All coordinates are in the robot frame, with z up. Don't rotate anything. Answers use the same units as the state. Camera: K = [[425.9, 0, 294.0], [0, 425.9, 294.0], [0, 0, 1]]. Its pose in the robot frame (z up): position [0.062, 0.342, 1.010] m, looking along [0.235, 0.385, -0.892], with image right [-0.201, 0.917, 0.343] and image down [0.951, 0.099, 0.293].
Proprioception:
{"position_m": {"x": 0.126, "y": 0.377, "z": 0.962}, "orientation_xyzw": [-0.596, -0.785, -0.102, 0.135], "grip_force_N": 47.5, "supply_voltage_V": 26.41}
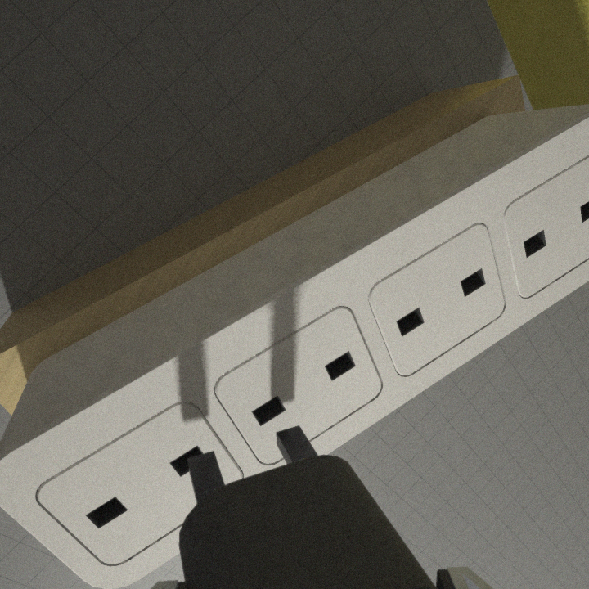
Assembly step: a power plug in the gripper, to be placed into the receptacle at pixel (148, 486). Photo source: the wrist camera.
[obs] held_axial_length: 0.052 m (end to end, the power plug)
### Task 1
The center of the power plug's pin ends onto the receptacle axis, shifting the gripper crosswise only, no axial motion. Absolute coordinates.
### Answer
{"x": 0.139, "y": 0.356, "z": 0.962}
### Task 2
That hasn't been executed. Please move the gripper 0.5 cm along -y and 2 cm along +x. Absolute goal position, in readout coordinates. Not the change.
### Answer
{"x": 0.146, "y": 0.372, "z": 0.962}
